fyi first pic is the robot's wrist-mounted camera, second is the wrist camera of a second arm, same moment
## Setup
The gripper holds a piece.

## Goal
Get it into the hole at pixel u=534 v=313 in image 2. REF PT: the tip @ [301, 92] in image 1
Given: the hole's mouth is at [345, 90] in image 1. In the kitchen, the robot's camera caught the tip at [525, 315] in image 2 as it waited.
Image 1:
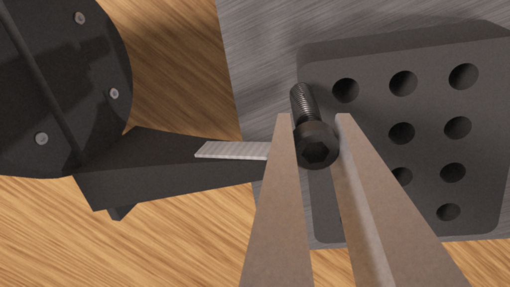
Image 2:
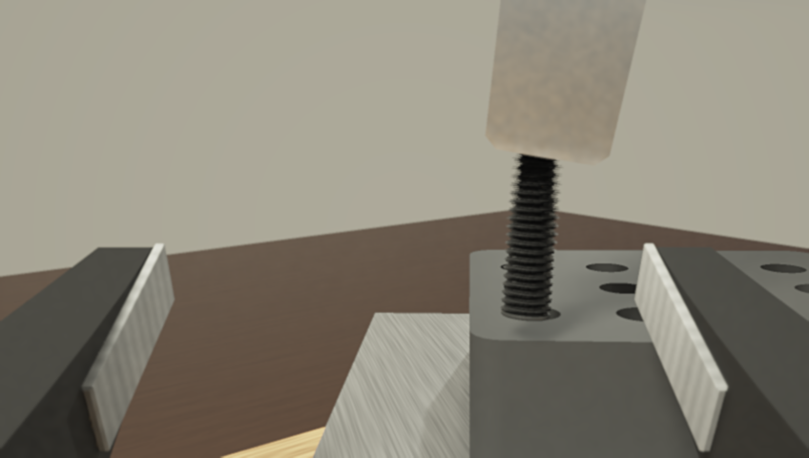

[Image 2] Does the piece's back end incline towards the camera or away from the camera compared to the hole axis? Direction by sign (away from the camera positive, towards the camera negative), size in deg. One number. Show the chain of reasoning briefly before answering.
If it were straight, the piece would be seen about 74° from end-on
It's seen about 78° from end-on
Its back end leans 78 - 74 = 4° away from the camera, so its tip points towards the camera
So: +4
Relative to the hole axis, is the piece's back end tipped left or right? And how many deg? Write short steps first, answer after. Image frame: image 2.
Tip at [525, 315]
20 mm back along its center line: [535, 187]
If it were straight, that would be at [526, 187]
The difference has a component of 8.5 px right
At about 6.68 px/mm, that's 8.5 / 6.68 = 1.3 mm
Its back end leans asin(1.3 / 20) = 4° that way, so its tip points left
So: Right, 4 deg
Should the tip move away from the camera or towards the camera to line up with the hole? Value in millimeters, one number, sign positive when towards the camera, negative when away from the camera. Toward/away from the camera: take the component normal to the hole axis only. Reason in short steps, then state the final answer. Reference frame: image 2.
Image 2: tip at [525, 315], hole at [534, 313]
Image 1: tip at [301, 92], hole at [345, 90]
Let g be the gap along the axis, d the offset away from image 2's camera, and s the offset to the right in image 2
s ≈ -1.5 mm
In image 2 it looks -0.4 mm out along the axis: 0.96 g + 0.27 d = -0.4
In image 1 it looks -13.5 mm across the axis (right is positive): 0.94 d - 0.34 s = -13.5
Solving: g = 3.8 mm, d = -14.9 mm
So: -14.9
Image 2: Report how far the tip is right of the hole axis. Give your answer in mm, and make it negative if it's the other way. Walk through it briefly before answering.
Tip at [525, 315], hole at [534, 313]
Gap along the axis ≈ 3.7 mm
Pushed straight in, it lands at [525, 338]
Its miss has a component of 8.9 px left
Scale that way ≈ 6.14 px/mm
Offset = 8.9 / 6.14 = 1.4 mm
So: -1.4
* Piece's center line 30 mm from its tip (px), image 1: [312, 141]
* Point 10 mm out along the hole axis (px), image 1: [349, 102]
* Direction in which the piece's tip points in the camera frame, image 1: [0.00, -0.54, 0.84]
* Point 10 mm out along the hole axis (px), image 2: [535, 256]
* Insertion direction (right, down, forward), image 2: [0.01, 0.99, 0.17]
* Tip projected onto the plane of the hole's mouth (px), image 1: [300, 88]
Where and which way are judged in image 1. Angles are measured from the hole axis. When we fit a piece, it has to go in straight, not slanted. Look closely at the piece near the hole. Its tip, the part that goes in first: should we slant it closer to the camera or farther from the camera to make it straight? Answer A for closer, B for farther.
B
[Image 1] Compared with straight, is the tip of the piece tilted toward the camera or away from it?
The tip is tilted 4° toward the camera.
